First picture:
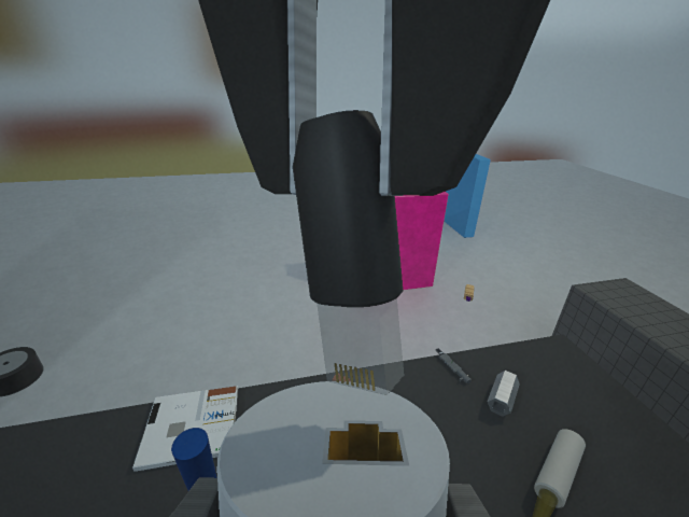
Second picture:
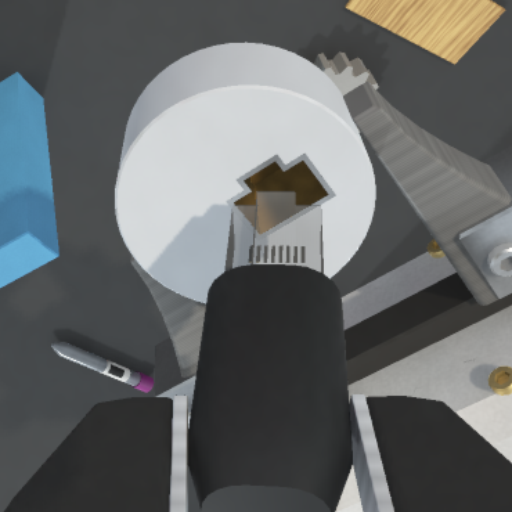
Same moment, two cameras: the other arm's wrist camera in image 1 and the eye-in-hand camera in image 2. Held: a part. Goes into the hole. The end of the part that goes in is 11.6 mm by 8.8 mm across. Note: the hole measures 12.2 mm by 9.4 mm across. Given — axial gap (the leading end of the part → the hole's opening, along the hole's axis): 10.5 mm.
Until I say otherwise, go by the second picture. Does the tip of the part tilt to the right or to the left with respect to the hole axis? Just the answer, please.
right

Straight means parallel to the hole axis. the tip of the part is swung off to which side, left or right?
right

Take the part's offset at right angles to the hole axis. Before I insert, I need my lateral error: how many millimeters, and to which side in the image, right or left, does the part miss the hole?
1.2 mm, left

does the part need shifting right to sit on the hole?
yes

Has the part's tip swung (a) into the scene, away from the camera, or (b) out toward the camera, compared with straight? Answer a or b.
b

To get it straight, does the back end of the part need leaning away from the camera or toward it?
Toward the camera

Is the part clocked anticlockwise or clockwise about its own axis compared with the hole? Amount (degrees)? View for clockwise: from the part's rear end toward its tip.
32 degrees clockwise

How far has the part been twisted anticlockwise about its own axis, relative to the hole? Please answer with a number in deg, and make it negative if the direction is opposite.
-32

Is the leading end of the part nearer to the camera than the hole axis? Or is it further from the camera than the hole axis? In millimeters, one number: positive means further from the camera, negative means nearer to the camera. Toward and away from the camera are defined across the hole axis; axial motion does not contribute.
-2.6

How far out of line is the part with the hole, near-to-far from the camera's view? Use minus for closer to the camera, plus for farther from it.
-2.6 mm
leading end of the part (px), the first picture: [365, 379]
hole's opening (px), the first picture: [364, 445]
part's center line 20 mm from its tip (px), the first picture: [352, 266]
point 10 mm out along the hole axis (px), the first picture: [365, 391]
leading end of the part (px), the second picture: [276, 224]
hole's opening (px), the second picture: [280, 198]
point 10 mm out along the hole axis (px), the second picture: [287, 236]
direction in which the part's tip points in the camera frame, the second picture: [0.11, -0.58, 0.81]
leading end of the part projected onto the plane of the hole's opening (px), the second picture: [270, 184]
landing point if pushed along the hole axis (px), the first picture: [364, 434]

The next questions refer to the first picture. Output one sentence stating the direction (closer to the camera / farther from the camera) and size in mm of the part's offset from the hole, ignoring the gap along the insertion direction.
The part is 2.9 mm farther from the camera.

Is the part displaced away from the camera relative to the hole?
Yes
